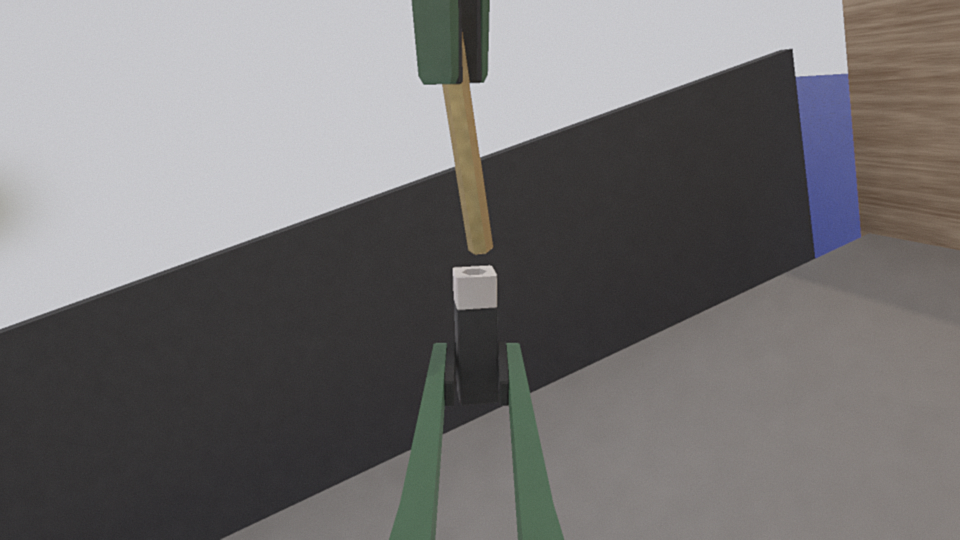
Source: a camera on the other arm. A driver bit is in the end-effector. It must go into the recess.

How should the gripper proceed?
Swing the driver bit's rear end 7° to the right and 8° further from the camera, pivoting on its leading end. Turn it 11° anticlockwise, as seen from its rear end. Shift the driver bit 1.8 mm to the left and 4.8 mm further from the camera. Then guide it straight in.
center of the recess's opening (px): [474, 271]
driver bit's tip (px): [480, 250]
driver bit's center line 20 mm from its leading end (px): [469, 172]
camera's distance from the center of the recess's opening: 16.7 cm
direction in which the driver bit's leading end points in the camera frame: [0.14, 0.89, 0.42]
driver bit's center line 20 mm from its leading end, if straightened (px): [479, 169]
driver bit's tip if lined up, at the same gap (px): [473, 245]
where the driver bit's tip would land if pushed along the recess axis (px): [481, 277]
